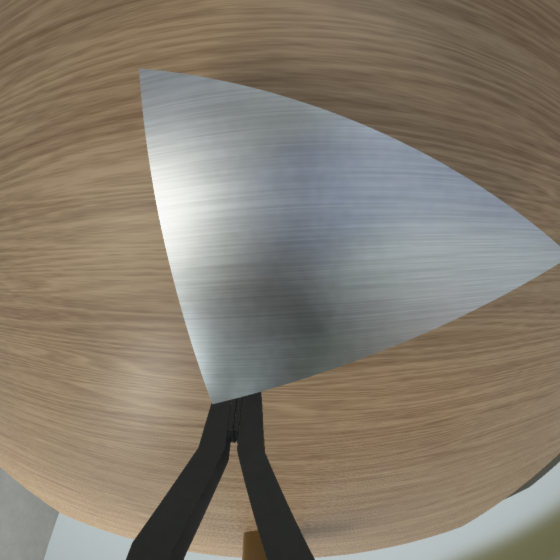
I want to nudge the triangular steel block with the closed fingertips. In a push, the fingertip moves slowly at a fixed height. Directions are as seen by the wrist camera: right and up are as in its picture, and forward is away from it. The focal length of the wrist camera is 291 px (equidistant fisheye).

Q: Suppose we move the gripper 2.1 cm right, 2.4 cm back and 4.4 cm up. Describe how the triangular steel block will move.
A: It slides, and turns clockwise by about 20° (seen from above).

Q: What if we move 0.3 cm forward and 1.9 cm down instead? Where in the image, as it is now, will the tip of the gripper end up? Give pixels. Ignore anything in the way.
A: [241, 434]
